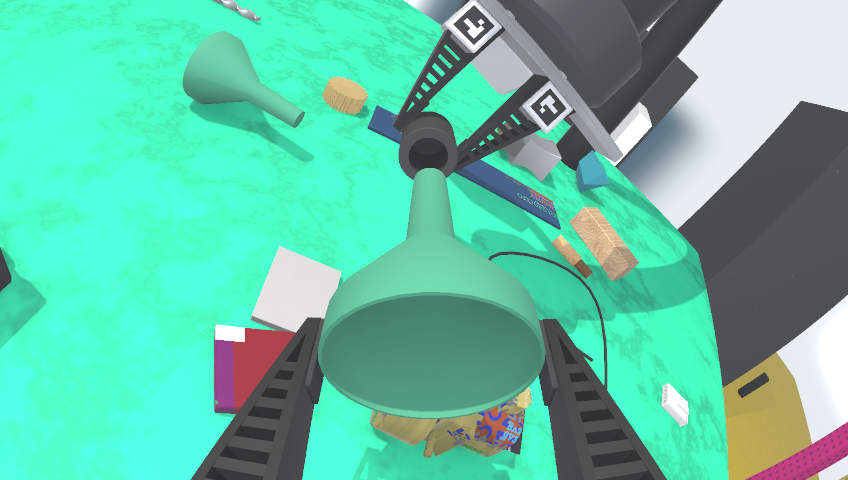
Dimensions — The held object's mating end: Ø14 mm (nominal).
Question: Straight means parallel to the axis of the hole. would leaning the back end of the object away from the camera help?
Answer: no
